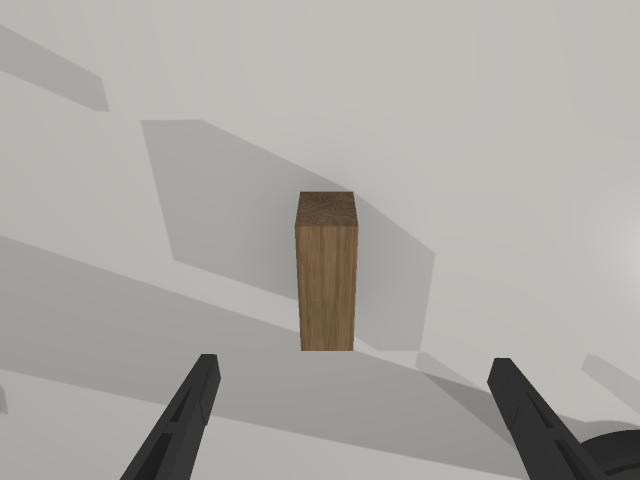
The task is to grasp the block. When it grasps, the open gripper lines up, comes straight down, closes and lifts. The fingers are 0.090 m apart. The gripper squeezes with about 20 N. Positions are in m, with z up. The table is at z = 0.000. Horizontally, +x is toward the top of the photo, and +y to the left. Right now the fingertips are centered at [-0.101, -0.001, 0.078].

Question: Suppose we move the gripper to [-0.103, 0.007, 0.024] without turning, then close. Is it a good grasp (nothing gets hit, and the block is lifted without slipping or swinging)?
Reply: Yes

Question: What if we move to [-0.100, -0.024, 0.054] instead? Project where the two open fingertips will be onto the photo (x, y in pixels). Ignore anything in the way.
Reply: [290, 316] and [526, 318]

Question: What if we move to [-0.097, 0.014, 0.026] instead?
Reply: [212, 268] and [414, 271]

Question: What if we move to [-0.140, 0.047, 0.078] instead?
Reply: [107, 436] and [340, 440]

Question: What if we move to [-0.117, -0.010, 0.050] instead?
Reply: [260, 341] and [477, 344]

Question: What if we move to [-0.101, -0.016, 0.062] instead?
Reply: [269, 332] and [513, 335]

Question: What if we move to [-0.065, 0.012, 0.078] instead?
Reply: [155, 276] and [470, 279]

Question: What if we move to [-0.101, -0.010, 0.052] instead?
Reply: [257, 315] and [488, 318]

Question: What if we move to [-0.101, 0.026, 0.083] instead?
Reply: [132, 376] and [410, 380]
